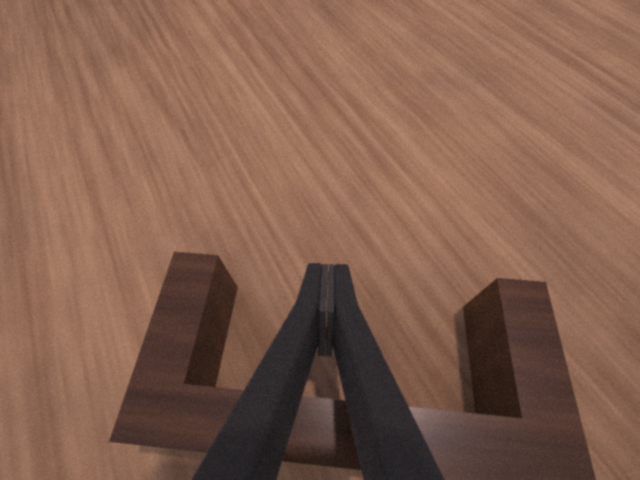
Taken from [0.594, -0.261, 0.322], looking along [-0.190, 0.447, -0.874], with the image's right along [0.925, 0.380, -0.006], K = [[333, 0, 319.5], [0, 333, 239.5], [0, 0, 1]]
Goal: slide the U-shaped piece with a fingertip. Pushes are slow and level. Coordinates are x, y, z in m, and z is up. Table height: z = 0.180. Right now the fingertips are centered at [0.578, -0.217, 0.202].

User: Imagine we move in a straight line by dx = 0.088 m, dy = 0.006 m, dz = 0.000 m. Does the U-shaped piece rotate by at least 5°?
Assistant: Yes.

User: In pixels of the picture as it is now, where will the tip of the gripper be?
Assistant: [572, 361]
